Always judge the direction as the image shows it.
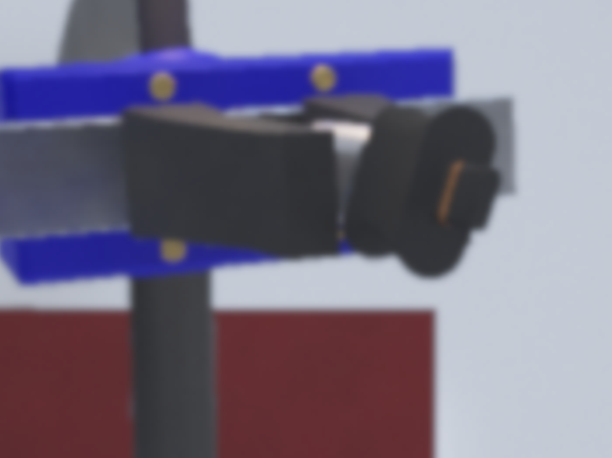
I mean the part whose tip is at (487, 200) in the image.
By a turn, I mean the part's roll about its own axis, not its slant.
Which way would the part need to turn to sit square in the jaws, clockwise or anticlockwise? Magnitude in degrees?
20° anticlockwise
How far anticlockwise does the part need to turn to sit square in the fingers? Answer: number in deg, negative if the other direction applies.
+20
